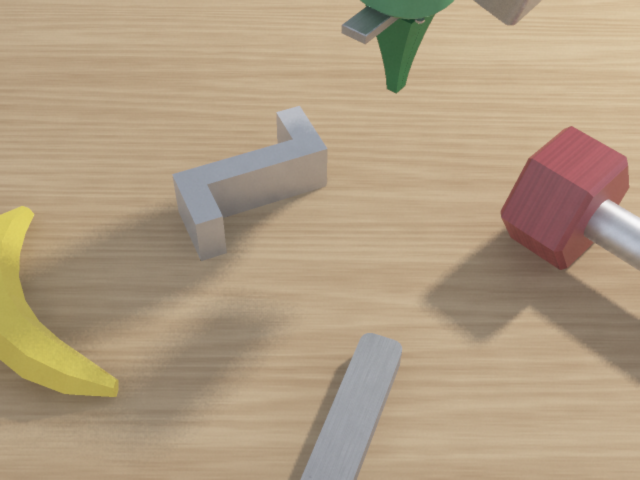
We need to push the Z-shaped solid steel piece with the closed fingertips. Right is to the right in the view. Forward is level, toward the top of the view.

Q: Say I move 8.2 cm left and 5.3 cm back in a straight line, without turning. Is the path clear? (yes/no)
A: yes
